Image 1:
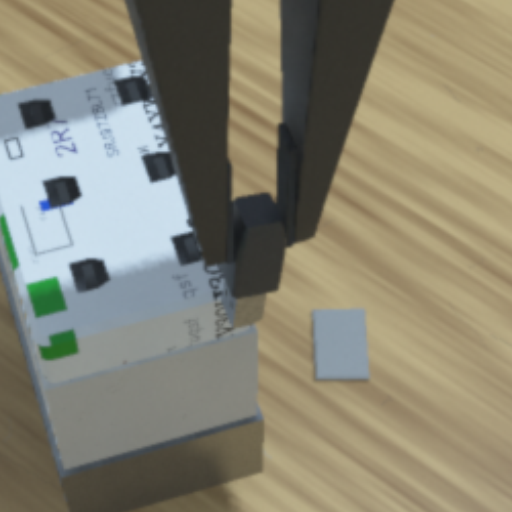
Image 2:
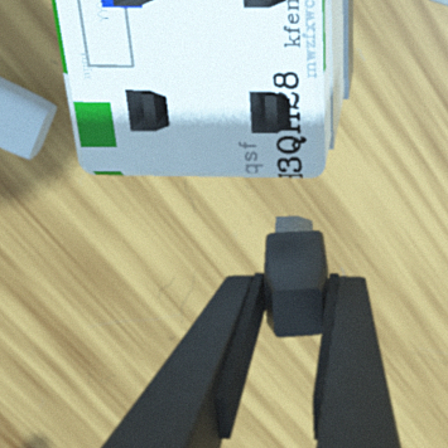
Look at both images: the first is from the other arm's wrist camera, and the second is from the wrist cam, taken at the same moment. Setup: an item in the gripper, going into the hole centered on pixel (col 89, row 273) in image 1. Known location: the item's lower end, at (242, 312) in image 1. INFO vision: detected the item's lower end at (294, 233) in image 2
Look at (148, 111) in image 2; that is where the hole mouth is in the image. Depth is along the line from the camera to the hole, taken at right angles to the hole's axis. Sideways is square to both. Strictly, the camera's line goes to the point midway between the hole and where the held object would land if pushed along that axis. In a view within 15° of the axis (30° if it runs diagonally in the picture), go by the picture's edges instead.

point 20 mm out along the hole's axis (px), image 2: (112, 148)
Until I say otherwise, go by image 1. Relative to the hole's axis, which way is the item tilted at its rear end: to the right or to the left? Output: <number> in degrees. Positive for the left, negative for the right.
-7
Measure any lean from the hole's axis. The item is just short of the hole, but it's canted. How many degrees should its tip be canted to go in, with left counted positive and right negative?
-7°
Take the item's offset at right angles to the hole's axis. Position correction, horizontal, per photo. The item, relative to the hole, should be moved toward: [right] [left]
Left
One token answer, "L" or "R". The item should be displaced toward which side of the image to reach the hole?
L
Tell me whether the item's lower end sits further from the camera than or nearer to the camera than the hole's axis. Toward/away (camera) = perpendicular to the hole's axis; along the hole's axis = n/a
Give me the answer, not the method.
nearer
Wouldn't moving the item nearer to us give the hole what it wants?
No
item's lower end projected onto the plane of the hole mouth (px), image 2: (297, 221)
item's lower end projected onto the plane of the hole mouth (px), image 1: (242, 326)
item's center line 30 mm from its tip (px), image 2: (297, 305)
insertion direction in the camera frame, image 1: [-0.01, 0.51, 0.86]
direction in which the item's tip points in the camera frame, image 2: [-0.13, -0.32, 0.94]
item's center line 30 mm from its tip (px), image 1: (256, 217)
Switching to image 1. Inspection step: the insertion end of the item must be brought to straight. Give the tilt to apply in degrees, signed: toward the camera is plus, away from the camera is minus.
-7°
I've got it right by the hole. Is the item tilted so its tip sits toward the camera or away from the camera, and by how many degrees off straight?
Tip toward the camera, 7°
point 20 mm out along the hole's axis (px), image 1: (81, 221)
